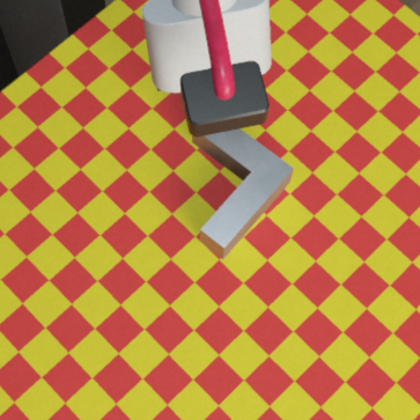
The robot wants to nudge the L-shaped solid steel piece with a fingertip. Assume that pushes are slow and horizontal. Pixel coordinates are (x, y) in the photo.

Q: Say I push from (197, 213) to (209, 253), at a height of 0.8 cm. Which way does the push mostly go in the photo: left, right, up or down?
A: down

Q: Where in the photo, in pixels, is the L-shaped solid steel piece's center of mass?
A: (239, 180)

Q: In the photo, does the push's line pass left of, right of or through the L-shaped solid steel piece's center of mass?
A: Left of it

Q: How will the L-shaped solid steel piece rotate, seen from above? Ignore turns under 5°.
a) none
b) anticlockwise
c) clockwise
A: b
